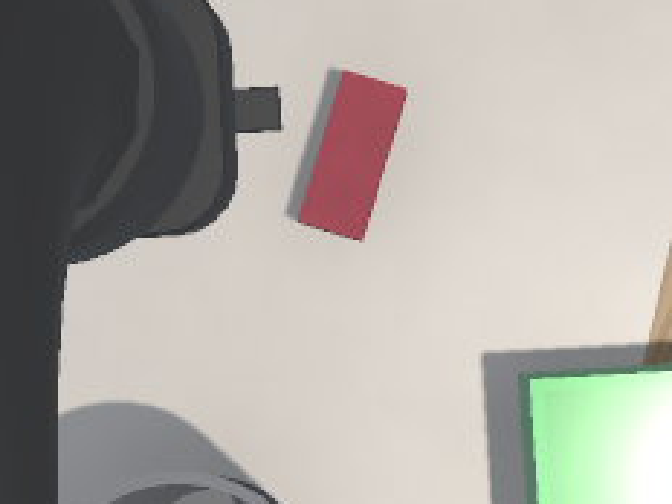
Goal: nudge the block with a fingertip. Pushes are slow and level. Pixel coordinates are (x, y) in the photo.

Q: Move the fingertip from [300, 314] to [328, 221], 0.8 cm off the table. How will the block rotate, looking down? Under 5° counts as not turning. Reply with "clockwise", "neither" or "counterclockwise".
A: neither
